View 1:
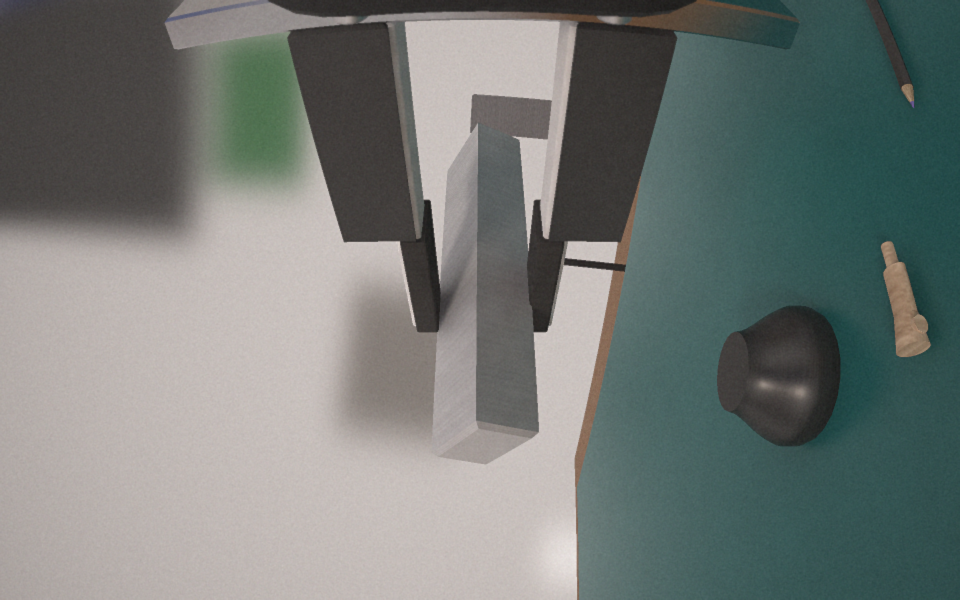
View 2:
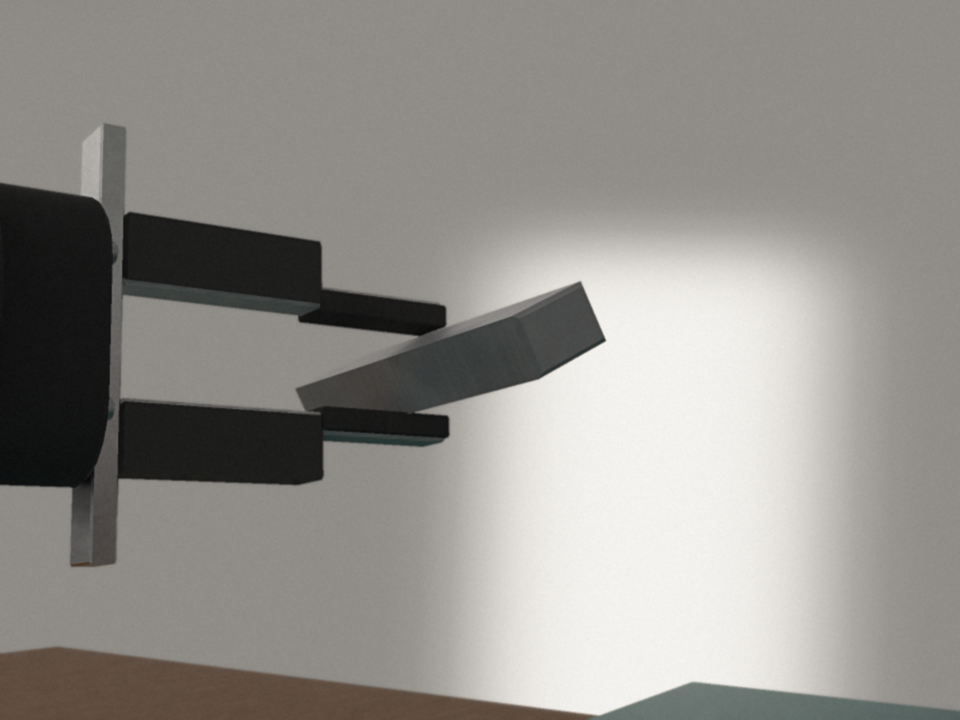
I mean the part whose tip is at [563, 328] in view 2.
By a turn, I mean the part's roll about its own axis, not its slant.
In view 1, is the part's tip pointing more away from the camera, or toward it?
Away
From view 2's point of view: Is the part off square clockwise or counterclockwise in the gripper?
Counterclockwise
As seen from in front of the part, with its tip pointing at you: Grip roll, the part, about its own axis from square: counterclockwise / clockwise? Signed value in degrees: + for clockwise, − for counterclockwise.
-27
